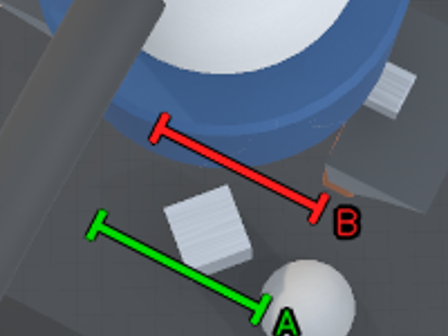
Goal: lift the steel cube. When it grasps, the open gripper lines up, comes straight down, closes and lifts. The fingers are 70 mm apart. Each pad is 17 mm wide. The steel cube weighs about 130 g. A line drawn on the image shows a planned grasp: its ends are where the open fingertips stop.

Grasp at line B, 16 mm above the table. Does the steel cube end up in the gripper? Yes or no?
No
